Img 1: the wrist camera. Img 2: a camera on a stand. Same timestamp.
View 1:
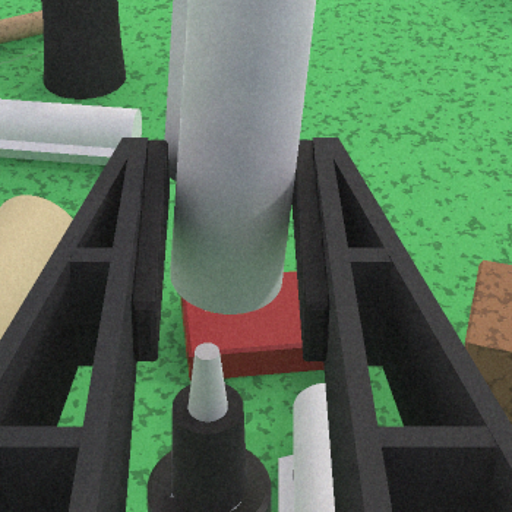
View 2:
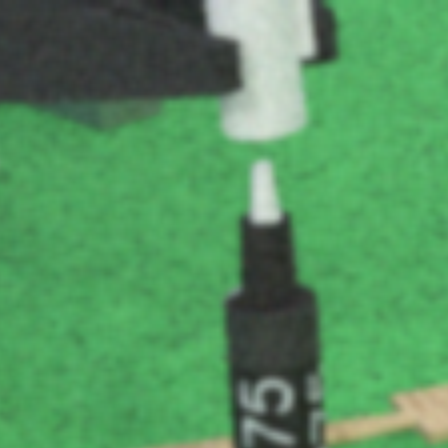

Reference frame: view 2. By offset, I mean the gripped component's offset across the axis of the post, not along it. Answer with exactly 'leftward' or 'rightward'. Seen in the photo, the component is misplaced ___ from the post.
rightward
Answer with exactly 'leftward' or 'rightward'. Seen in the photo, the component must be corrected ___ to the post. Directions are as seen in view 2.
leftward
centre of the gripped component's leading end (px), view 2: (264, 126)
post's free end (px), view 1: (207, 351)
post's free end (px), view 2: (262, 165)
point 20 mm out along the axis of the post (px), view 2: (253, 24)
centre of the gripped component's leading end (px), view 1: (226, 277)
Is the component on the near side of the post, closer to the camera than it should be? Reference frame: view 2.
Yes
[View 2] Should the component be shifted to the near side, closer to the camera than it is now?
No
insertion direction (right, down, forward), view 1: [0.00, 0.90, 0.44]
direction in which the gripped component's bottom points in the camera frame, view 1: [-0.08, 0.89, 0.45]
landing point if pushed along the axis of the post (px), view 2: (267, 173)
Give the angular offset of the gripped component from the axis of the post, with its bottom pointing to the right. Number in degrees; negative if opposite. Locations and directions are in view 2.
4
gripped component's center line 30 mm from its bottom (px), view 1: (249, 25)
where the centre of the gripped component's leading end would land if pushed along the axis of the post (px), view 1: (226, 328)
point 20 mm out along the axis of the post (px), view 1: (204, 193)
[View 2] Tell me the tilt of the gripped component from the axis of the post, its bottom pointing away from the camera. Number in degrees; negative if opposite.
3
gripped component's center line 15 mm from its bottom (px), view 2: (251, 21)
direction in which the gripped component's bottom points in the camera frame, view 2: [0.11, 0.82, 0.56]
